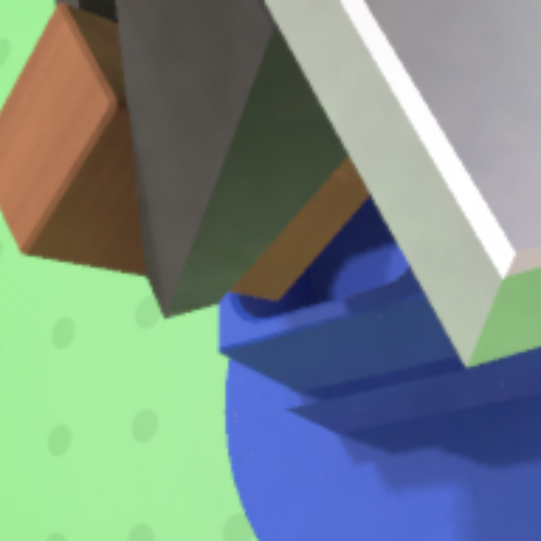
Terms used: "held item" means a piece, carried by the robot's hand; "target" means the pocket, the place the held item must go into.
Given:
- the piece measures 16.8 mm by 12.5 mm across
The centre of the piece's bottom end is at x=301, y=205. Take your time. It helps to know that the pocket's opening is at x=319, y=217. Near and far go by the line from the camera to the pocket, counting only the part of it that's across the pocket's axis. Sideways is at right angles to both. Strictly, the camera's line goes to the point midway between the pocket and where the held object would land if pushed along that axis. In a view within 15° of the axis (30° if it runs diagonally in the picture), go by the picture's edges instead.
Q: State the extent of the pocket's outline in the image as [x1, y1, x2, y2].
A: [233, 98, 417, 324]
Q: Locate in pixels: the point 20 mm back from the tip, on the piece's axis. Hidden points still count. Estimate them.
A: x=167, y=168
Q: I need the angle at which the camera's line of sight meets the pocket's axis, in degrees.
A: 38.0°
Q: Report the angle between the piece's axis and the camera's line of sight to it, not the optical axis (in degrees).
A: 42.2°
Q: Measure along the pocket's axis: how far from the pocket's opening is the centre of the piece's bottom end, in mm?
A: 11.2 mm
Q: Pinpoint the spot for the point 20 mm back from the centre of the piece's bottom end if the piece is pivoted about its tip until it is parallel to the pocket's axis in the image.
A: x=195, y=121
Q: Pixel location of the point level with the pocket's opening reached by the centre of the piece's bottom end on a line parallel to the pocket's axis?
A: x=348, y=242
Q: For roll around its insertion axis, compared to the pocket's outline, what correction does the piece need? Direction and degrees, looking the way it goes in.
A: Clockwise 26.9°
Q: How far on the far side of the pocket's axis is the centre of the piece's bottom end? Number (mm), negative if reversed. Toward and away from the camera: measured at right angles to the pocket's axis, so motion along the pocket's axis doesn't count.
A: -5.6
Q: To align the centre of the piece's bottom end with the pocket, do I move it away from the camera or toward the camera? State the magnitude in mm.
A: away, 5.6 mm
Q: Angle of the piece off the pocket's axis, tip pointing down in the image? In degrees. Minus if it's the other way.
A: -13.8
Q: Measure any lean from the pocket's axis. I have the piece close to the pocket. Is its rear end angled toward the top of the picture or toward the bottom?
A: Bottom
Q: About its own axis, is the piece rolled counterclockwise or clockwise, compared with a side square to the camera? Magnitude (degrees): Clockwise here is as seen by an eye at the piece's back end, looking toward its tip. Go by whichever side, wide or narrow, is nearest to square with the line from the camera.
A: clockwise, 33.2°
